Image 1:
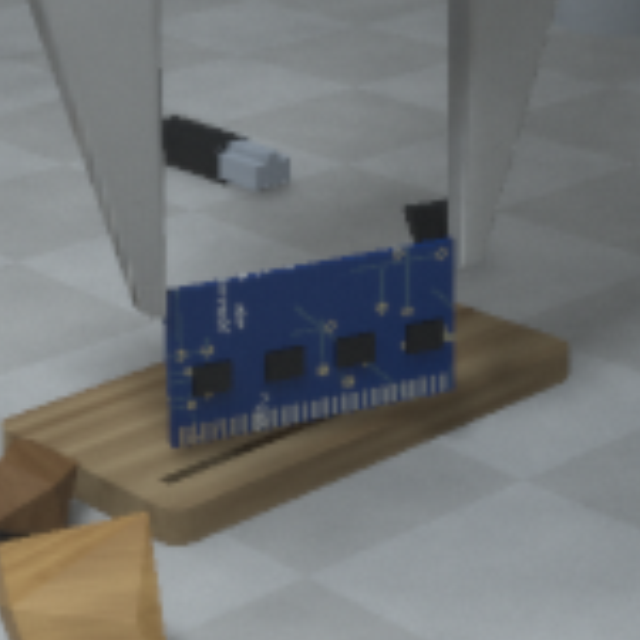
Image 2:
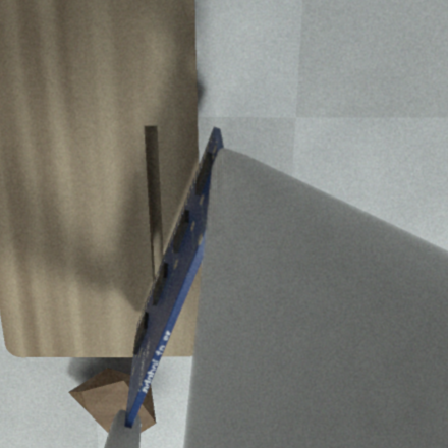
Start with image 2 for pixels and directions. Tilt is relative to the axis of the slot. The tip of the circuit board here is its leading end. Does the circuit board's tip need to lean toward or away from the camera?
It needs to lean away from the camera.

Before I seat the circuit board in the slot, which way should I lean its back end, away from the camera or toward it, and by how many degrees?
Toward the camera, by 2 degrees.

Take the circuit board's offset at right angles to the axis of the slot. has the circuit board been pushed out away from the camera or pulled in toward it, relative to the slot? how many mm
pulled in toward the camera, 4 mm

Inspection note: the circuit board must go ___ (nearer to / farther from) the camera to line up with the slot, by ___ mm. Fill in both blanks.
Farther from, 4 mm

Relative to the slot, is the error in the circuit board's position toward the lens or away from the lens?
Toward the lens

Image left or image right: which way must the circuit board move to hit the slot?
Image left

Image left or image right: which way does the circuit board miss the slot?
Image right

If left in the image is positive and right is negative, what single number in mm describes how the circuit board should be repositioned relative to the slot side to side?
+5 mm

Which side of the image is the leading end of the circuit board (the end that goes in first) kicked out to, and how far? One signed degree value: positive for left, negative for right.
2°

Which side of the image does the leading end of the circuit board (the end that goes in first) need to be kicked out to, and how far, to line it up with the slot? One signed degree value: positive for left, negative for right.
-2°

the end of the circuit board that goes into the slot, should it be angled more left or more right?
right

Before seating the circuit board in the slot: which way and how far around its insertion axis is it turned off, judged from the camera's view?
clockwise 21°

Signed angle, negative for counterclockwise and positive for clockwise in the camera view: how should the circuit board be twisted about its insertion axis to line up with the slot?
-21°

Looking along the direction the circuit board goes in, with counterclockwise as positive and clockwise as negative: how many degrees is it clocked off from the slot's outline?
-21°
